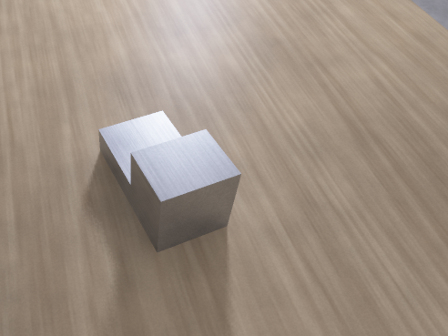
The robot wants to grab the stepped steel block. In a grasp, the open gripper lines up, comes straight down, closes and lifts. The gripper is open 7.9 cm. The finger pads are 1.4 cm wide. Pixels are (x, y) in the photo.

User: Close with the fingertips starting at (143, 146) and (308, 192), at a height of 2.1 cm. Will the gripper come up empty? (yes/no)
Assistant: yes
